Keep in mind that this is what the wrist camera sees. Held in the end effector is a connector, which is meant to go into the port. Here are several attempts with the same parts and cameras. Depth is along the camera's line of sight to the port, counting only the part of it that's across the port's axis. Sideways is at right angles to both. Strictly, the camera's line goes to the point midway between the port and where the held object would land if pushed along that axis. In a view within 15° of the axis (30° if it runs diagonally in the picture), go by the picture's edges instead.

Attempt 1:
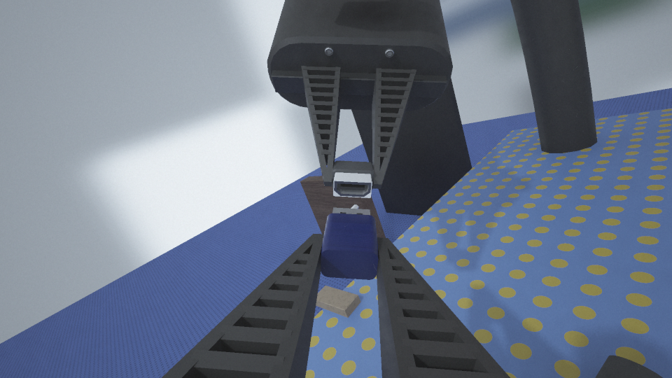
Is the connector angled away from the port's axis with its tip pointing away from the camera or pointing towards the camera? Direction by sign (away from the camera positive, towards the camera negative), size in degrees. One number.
0
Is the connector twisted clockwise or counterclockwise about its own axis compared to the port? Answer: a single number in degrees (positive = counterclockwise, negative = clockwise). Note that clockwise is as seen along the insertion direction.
0
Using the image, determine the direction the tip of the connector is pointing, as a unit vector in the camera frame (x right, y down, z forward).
[0.06, -0.41, 0.91]

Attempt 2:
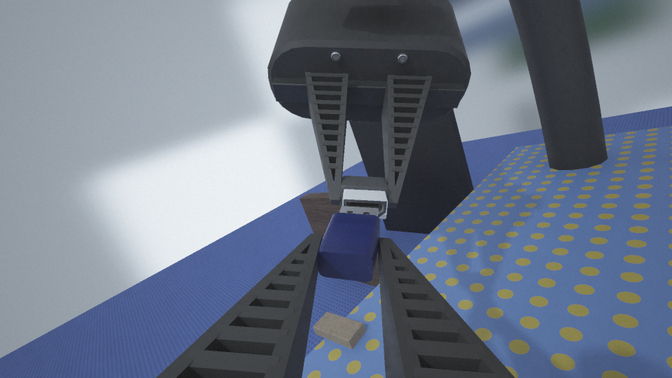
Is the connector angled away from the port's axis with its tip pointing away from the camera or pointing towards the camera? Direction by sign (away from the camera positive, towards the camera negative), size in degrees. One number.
-6
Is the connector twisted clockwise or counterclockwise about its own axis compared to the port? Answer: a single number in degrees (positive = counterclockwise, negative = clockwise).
4
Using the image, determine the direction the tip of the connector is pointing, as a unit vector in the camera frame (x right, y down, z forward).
[0.21, -0.45, 0.87]

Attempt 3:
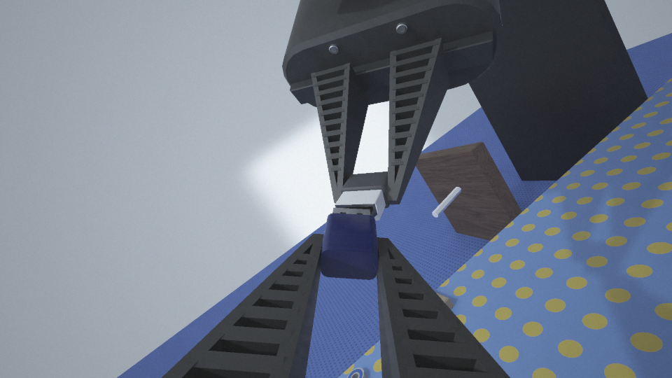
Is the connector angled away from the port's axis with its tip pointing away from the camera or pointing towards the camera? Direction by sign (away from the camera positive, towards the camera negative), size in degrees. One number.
14
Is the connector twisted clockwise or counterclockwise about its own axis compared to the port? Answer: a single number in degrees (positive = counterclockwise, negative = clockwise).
-16
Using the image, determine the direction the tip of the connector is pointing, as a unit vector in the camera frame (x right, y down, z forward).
[0.06, -0.41, 0.91]
